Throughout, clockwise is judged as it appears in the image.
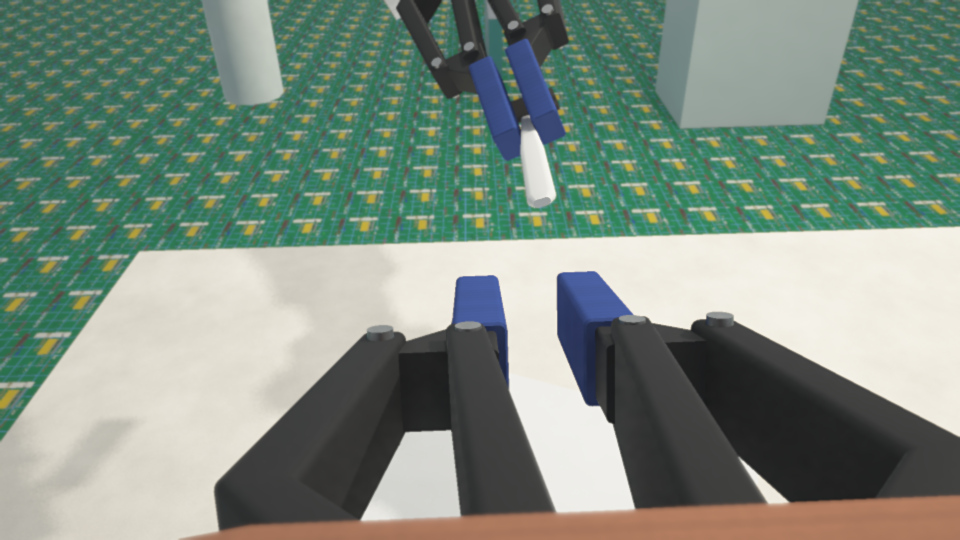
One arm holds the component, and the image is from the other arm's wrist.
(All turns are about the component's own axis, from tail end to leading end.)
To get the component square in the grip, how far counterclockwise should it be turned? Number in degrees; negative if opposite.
6
